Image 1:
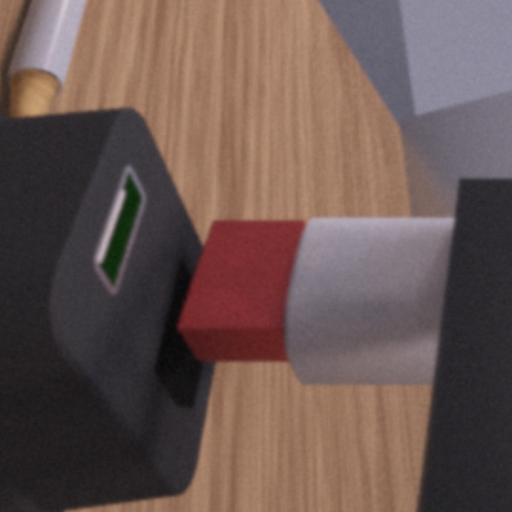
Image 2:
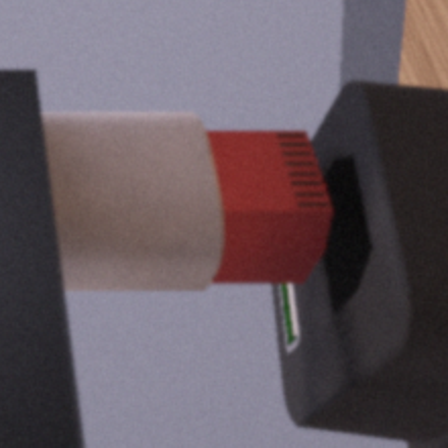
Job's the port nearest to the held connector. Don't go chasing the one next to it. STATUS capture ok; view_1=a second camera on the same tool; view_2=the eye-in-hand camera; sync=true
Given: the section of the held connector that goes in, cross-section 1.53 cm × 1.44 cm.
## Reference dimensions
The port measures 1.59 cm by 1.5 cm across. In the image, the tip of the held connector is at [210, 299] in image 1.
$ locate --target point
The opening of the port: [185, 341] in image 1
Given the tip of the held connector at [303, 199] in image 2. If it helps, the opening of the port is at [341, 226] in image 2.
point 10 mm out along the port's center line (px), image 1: [263, 332]
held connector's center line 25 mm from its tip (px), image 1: [396, 299]
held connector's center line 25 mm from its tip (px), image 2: [103, 199]
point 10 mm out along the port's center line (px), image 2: [255, 217]
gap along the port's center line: 3 mm
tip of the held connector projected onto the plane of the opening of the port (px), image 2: [329, 201]
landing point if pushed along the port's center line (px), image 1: [186, 301]
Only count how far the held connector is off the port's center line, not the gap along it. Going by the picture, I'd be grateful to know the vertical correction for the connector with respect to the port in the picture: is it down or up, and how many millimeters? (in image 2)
Down, 3 mm
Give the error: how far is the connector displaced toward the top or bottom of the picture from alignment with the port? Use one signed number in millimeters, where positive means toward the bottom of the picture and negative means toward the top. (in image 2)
-3 mm
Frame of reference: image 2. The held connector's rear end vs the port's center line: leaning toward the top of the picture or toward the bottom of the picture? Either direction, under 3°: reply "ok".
down
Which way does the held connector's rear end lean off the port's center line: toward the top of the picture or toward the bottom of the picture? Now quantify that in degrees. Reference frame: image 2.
down, 6°
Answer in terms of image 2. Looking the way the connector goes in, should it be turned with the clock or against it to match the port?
With it
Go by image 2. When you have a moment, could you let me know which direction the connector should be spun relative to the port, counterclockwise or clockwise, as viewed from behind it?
Clockwise
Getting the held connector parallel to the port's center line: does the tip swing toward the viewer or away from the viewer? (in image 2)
toward
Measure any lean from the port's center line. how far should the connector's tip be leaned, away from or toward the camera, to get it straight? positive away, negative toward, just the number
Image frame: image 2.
-4°
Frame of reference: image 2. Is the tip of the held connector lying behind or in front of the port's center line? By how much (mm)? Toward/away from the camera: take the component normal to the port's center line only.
behind, 4 mm
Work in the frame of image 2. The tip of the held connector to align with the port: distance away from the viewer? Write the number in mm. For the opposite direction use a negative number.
-4
